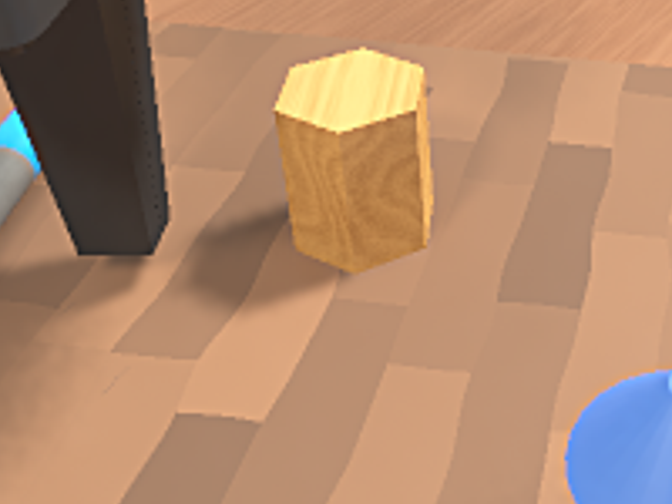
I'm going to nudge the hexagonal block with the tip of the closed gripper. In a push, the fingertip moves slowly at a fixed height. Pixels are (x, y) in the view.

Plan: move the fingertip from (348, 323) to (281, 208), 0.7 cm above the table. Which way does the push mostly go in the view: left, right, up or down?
up

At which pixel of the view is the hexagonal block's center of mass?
(359, 159)

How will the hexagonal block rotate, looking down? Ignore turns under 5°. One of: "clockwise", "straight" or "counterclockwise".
clockwise
